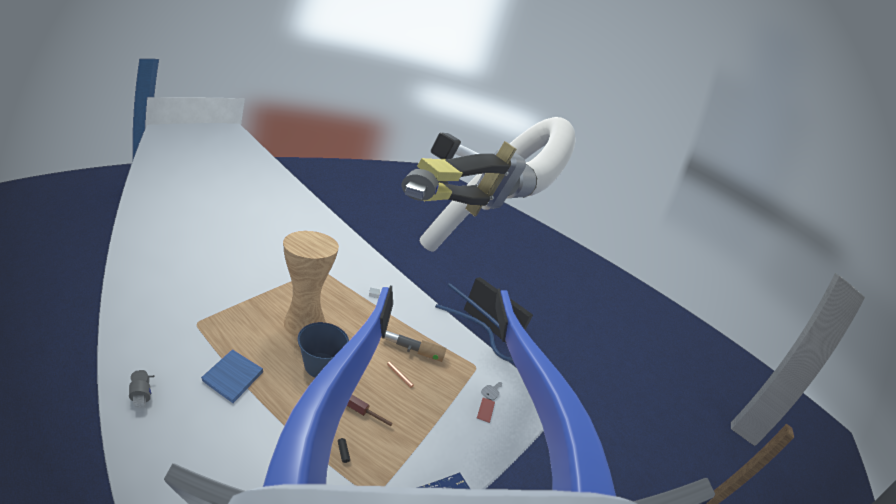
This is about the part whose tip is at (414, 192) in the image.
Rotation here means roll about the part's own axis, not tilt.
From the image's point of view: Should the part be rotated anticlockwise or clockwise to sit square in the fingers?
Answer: Clockwise
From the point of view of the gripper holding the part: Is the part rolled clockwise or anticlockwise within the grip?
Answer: Clockwise
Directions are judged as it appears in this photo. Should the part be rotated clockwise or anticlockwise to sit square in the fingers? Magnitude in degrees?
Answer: Clockwise, 12 degrees
